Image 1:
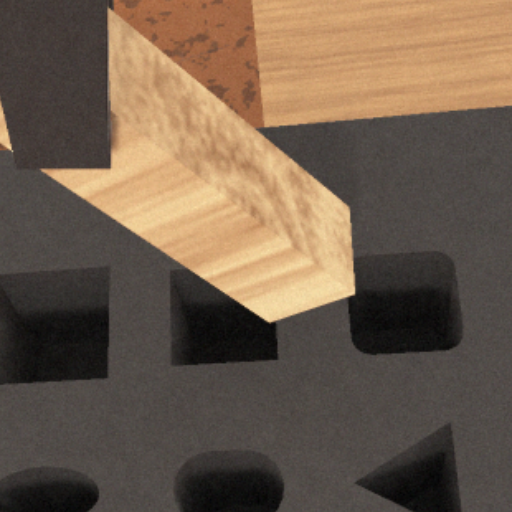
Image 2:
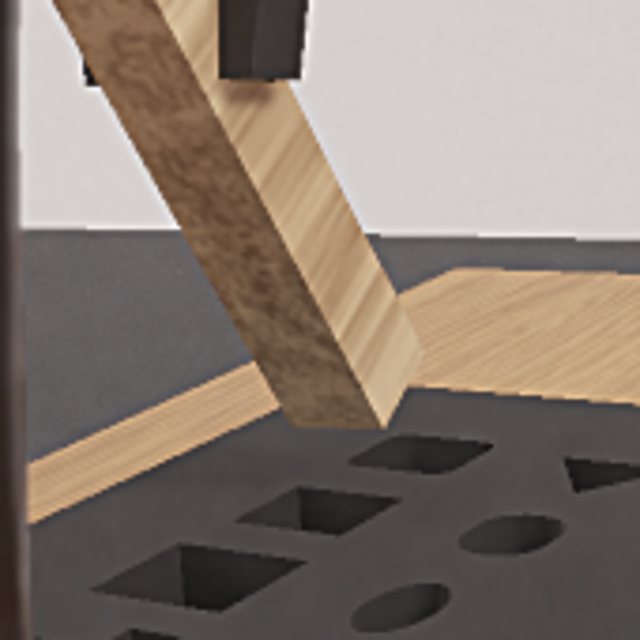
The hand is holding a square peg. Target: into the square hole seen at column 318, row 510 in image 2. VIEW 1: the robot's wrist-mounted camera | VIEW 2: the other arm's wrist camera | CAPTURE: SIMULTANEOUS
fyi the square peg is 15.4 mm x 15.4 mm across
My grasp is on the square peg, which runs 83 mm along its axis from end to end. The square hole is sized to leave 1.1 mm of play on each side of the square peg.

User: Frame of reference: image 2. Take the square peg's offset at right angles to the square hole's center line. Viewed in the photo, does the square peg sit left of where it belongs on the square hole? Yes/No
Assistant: No
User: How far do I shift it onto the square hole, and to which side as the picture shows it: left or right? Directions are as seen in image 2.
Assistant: 6.8 mm to the left
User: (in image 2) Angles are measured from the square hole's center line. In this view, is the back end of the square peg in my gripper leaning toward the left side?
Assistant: Yes
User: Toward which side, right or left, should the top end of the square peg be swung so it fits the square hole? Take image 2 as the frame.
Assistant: right
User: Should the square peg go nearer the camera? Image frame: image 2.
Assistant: Yes
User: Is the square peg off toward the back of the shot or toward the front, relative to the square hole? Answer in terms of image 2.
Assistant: Toward the back
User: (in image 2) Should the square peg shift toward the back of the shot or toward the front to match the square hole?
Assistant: Toward the front
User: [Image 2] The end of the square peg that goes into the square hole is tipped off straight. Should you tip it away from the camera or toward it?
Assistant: toward
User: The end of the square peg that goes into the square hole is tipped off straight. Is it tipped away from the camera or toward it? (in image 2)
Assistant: away
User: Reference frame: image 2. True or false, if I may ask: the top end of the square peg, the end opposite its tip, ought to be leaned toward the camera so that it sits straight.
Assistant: False
